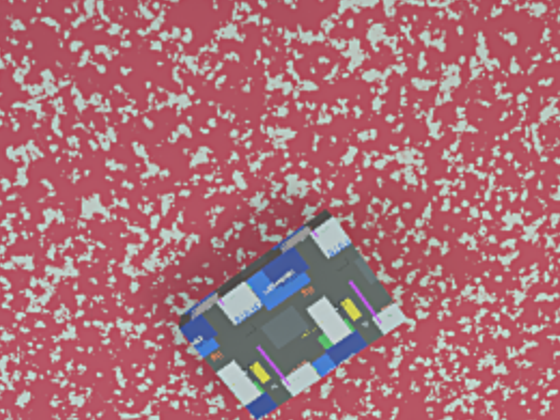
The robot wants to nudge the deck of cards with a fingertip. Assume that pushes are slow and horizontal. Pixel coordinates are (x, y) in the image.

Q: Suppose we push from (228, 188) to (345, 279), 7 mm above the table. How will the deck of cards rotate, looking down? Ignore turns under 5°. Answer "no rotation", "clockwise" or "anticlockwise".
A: clockwise
